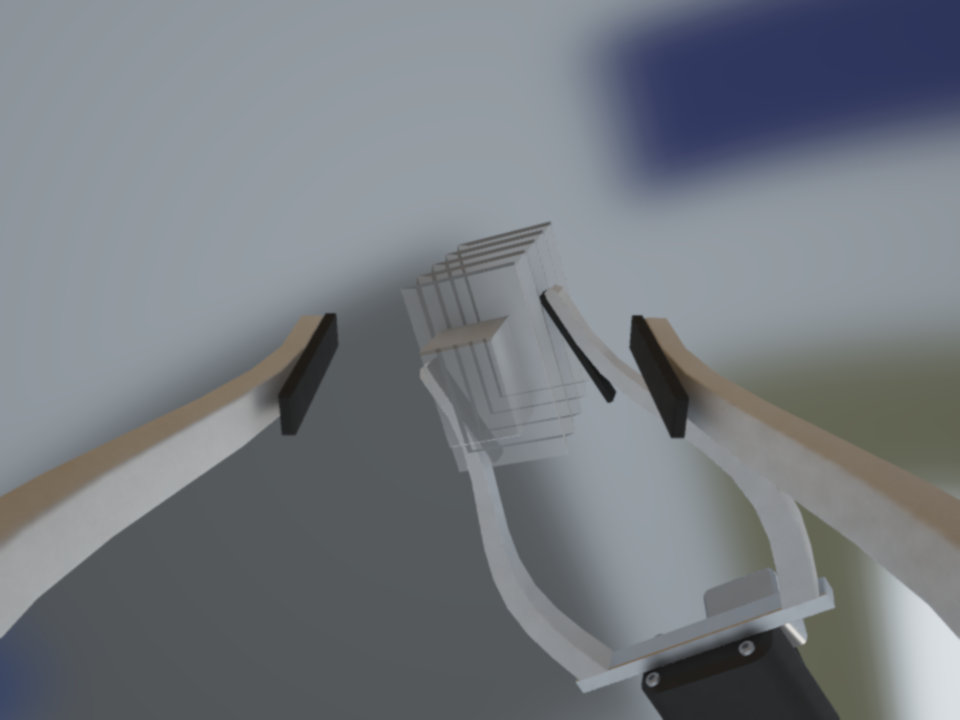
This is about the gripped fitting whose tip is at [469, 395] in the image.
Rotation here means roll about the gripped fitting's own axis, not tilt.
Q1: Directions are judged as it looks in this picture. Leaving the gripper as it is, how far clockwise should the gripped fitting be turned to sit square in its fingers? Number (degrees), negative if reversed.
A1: -19

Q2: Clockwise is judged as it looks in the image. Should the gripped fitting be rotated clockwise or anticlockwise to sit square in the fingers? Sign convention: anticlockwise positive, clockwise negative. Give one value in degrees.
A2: +19

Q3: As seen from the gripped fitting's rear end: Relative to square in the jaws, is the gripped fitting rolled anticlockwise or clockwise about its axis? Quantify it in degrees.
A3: 19° anticlockwise

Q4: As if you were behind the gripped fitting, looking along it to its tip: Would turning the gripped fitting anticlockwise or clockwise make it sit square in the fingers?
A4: Clockwise
